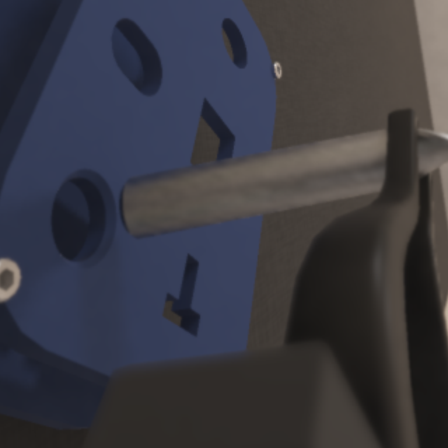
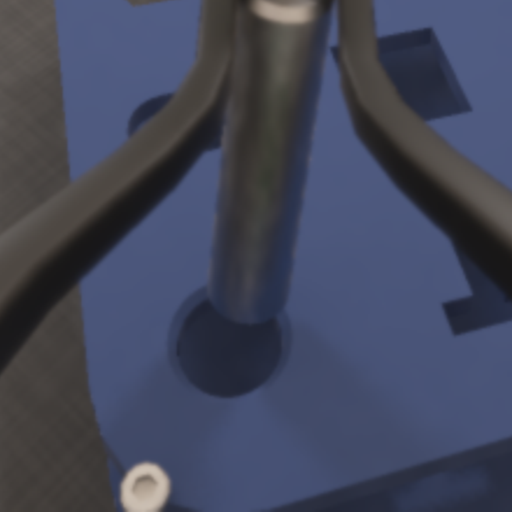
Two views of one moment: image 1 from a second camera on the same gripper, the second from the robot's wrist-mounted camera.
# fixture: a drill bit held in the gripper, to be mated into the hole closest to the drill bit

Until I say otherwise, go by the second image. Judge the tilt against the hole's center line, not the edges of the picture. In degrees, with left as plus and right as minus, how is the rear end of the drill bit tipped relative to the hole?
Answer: -7°
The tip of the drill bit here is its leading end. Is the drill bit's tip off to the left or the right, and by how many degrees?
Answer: The left, 7°
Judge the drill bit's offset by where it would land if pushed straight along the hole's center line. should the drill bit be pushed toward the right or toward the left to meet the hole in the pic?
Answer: toward the left
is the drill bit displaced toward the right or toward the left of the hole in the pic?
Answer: toward the right
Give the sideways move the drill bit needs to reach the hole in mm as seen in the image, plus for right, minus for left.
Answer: -3 mm
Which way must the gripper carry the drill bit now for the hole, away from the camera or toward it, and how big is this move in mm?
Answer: Toward the camera, 3 mm.
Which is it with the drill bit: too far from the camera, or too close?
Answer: Too far from the camera, 3 mm.
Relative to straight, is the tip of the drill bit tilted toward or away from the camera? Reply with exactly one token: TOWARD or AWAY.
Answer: TOWARD
